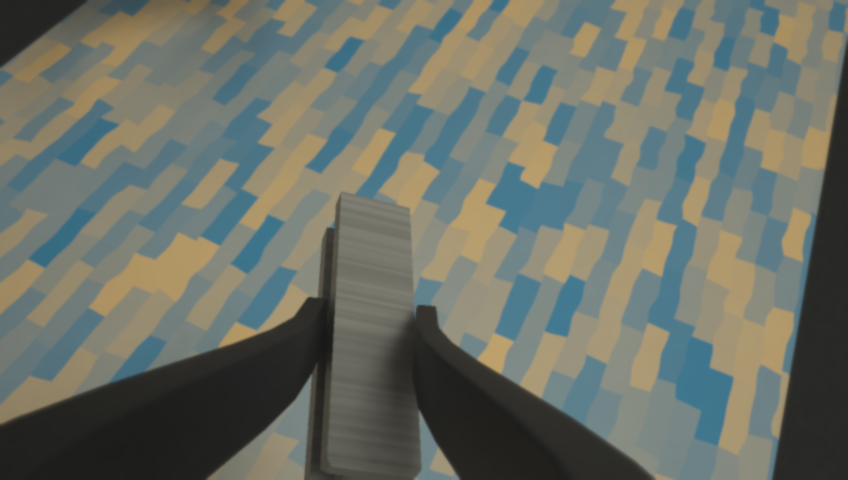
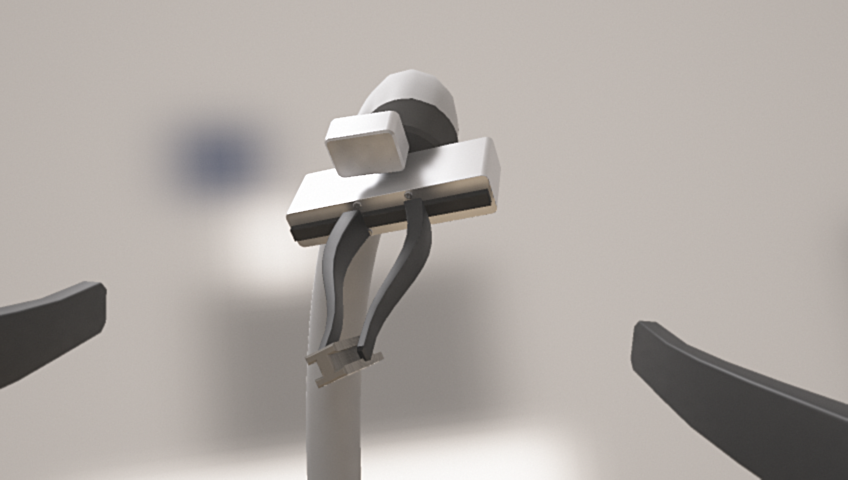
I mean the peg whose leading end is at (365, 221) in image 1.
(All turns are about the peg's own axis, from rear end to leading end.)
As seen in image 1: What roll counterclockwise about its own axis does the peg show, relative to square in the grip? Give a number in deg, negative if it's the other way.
-17.1
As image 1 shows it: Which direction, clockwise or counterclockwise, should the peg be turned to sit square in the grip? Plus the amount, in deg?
Counterclockwise, 17.1°
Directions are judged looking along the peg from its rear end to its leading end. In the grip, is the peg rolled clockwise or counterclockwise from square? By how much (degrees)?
Clockwise, 17.1°
